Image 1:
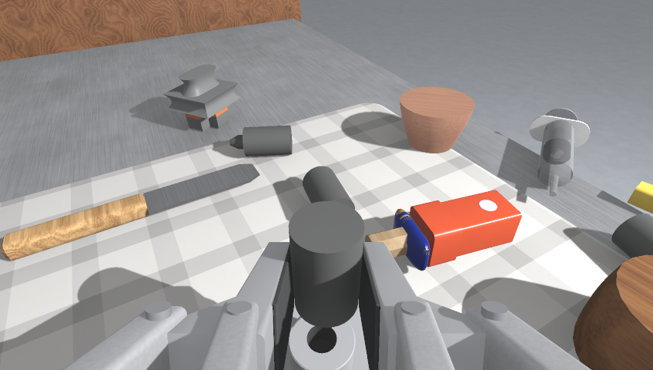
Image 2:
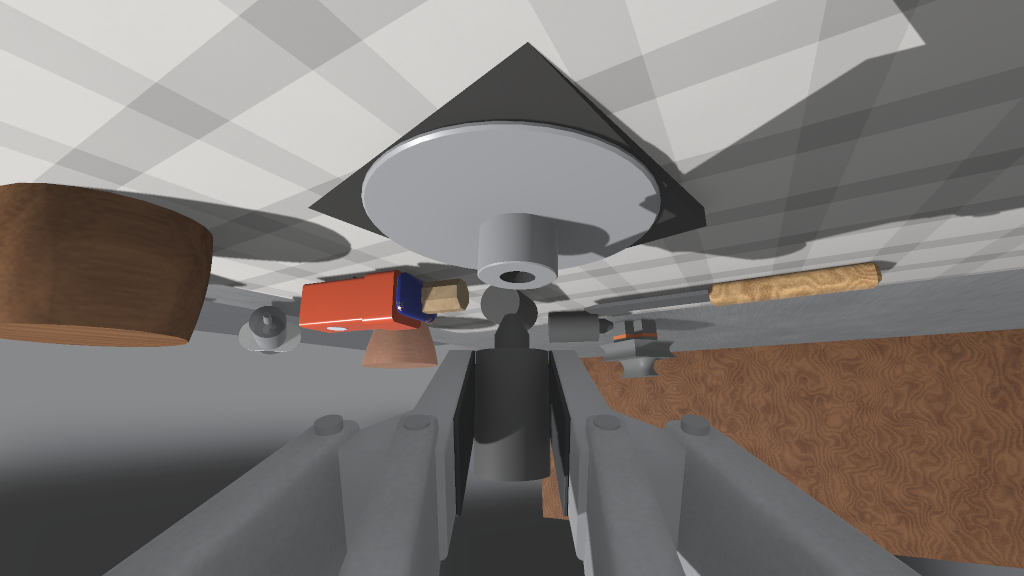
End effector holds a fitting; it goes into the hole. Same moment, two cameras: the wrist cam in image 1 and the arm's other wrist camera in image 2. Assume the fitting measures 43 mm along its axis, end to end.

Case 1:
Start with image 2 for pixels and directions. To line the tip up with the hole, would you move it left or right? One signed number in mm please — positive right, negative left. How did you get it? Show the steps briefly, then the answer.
Tip at (511, 315), hole at (517, 277)
Gap along the axis ≈ 11.3 mm
Pushed straight in, it lands at (512, 278)
Its miss has a component of 4.6 px left
Scale that way ≈ 3.35 px/mm
Offset = 4.6 / 3.35 = 1.4 mm
Final answer: 1.4
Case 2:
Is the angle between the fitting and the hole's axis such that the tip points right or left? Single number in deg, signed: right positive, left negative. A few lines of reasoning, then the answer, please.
Tip at (511, 315)
30 mm back along its center line: (511, 423)
If it were straight, that would be at (509, 423)
The difference has a component of 2.8 px right
At about 3.69 px/mm, that's 2.8 / 3.69 = 0.8 mm
Its tail end leans asin(0.8 / 30) = 2° that way, so its tip points left
Final answer: -2
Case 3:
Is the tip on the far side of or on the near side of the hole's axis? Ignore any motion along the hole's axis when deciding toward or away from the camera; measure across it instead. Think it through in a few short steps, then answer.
Image 2: tip at (511, 315), hole at (517, 277)
Image 1: tip at (326, 318), hole at (321, 338)
Let g be the gap along the axis, d the offset away from image 2's camera, and s the offset to the right in image 2
s ≈ -1.4 mm
In image 2 it looks 11.0 mm out along the axis: 0.94 g + 0.34 d = 11.0
In image 1 it looks 6.2 mm out along the axis: 0.46 g + 0.89 d - 0.02 s = 6.2
Solving: g = 11.3 mm, d = 1.1 mm
Final answer: Far side
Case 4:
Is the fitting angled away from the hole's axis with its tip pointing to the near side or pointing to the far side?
Near side
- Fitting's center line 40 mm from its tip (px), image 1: (326, 232)
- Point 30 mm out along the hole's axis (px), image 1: (323, 288)
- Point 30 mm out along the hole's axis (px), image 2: (515, 380)
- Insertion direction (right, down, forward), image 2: [0.03, -0.95, 0.31]
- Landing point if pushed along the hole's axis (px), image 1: (325, 335)
